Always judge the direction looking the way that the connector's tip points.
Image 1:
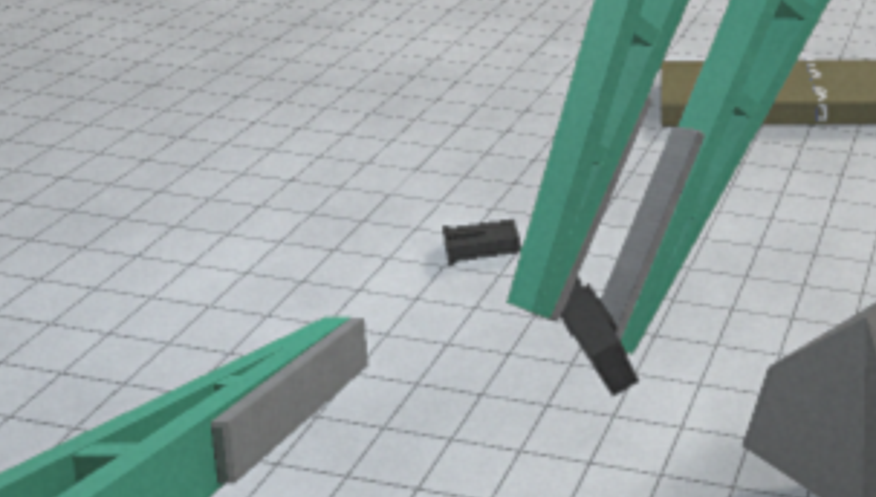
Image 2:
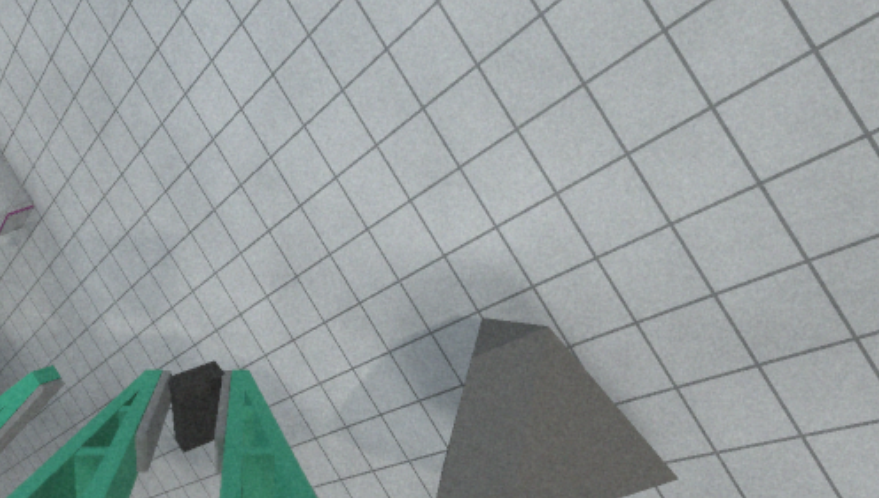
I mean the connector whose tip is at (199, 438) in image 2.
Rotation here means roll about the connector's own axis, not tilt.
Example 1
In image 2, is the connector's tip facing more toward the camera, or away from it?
away

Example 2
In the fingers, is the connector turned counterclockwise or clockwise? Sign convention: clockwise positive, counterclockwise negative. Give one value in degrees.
-29.5

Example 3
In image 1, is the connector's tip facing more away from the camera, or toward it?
toward
